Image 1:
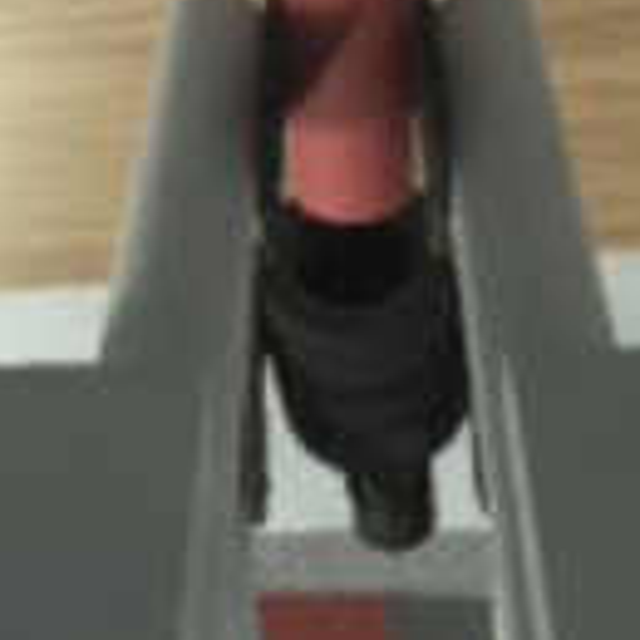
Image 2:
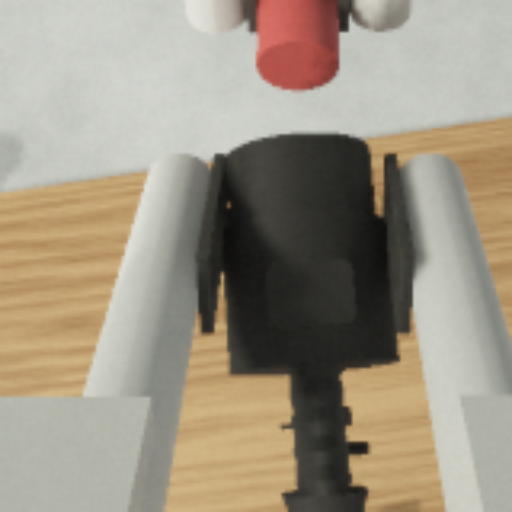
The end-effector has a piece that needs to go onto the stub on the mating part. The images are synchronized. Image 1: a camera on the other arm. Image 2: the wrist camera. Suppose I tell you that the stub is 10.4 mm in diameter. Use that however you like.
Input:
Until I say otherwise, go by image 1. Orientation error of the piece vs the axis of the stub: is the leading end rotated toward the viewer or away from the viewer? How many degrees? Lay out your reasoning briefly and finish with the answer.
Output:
Leading end at (354, 251)
50 mm back along its center line: (391, 479)
If it were straight, that would be at (363, 596)
The difference has a component of 104.2 px away from the viewer
At about 7.42 px/mm, that's 104.2 / 7.42 = 14.0 mm
Its rear end leans asin(14.0 / 50) = 16° that way, so its leading end points toward the viewer
So: 16 degrees toward
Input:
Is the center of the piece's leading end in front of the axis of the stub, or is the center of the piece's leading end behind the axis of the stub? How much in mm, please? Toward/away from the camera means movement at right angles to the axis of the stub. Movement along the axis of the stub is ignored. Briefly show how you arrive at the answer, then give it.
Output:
Image 1: leading end at (354, 251), stub at (353, 181)
Image 2: leading end at (297, 152), stub at (297, 66)
Let g be the gap along the axis, d the offset away from image 1's camera, and s the offset to the right in image 1
s ≈ -0.1 mm
In image 1 it looks 6.3 mm out along the axis: 0.77 g - 0.64 d = 6.3
In image 2 it looks 10.5 mm out along the axis: 0.8 g + 0.59 d - 0.02 s = 10.5
Solving: g = 10.8 mm, d = 3.1 mm
So: 3.1 mm behind
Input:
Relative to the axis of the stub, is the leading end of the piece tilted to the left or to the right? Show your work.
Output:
Leading end at (354, 251)
50 mm back along its center line: (391, 479)
If it were straight, that would be at (363, 596)
The difference has a component of 32.3 px to the right
At about 8.99 px/mm, that's 32.3 / 8.99 = 3.6 mm
Its rear end leans asin(3.6 / 50) = 4° that way, so its leading end points to the left
So: Left
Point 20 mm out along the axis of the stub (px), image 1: (357, 349)
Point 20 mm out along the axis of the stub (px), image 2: (297, 206)
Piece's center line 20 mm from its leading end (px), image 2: (310, 314)
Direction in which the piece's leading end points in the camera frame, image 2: [-0.08, -0.97, 0.22]
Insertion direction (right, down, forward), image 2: [0.00, -0.87, 0.49]
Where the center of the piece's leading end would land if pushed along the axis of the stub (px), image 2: (297, 81)
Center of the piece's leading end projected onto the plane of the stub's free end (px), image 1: (352, 158)
